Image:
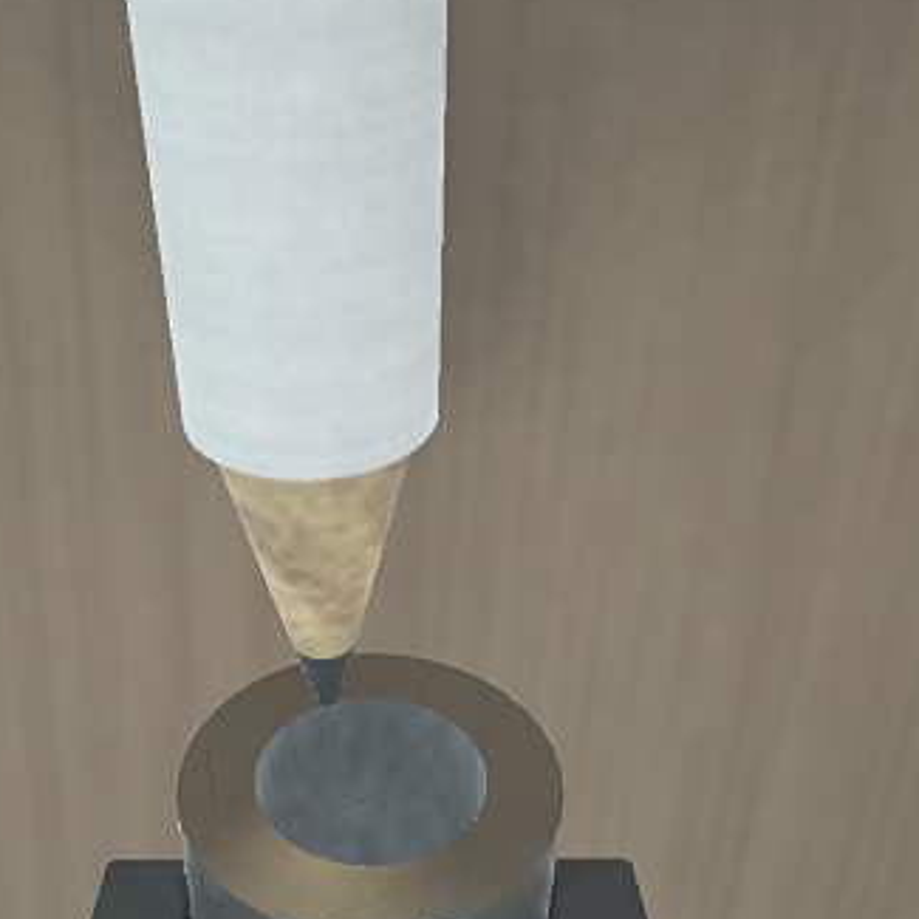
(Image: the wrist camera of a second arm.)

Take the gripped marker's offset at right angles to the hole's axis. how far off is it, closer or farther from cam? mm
farther, 7 mm
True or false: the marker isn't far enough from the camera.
False
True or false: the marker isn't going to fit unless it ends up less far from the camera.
True
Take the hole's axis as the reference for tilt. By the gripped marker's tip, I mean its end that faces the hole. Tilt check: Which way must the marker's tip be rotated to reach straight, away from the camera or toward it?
The tip must be rotated 3° toward the camera.
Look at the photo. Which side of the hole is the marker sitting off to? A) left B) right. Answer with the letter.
A
